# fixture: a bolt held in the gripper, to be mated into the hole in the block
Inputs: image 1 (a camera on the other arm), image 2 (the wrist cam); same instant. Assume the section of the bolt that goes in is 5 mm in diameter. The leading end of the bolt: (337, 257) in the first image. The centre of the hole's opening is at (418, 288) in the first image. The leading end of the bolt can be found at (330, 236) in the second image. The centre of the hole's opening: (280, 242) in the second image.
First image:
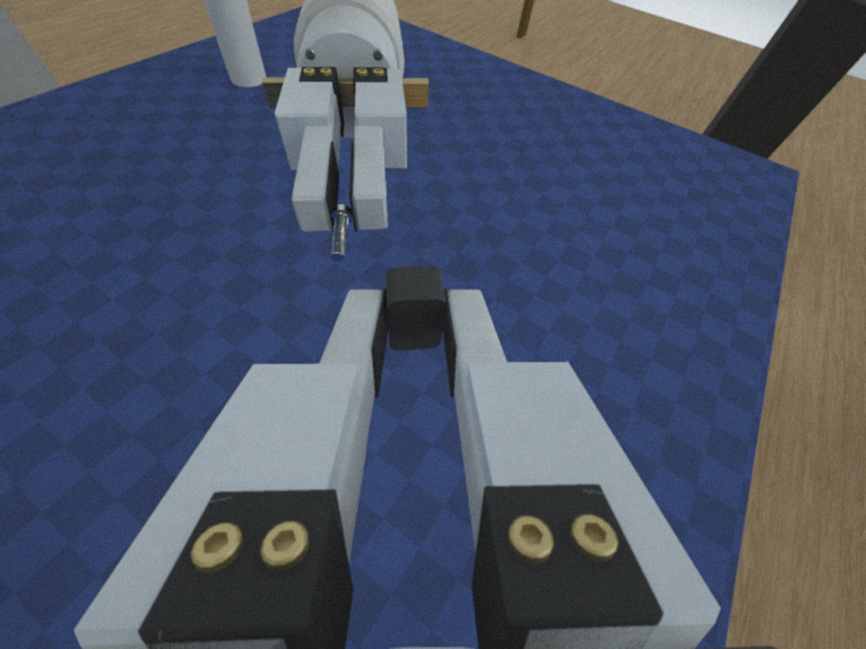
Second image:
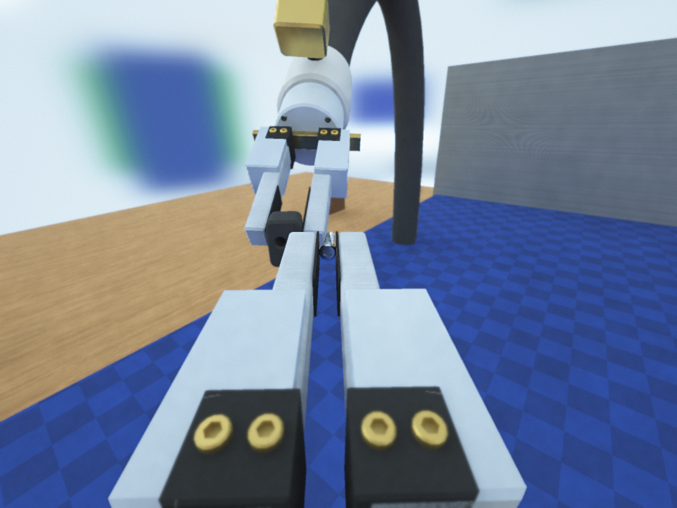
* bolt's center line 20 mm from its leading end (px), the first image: (342, 216)
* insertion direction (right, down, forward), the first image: [0.11, 0.81, -0.57]
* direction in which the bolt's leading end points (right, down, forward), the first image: [0.04, 0.87, -0.49]
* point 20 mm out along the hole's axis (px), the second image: (274, 260)
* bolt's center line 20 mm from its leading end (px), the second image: (327, 250)
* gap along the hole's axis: 9.5 mm
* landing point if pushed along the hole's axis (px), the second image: (330, 229)
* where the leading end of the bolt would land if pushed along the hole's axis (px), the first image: (336, 276)

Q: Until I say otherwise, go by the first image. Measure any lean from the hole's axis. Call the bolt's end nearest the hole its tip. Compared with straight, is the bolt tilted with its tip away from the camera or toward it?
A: It's tilted with its tip away from the camera.

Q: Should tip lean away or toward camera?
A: toward

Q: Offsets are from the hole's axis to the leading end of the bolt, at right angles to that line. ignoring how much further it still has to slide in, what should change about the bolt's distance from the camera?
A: make it farther

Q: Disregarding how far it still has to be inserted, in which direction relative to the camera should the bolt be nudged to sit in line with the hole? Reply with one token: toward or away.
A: away

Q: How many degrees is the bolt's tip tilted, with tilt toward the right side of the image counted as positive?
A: -3.2°

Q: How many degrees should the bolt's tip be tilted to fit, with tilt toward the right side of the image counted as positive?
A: 3.2°

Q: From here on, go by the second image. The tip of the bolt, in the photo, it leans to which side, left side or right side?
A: right

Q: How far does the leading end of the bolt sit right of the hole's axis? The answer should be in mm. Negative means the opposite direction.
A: 26.0

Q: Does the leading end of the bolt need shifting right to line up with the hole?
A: no
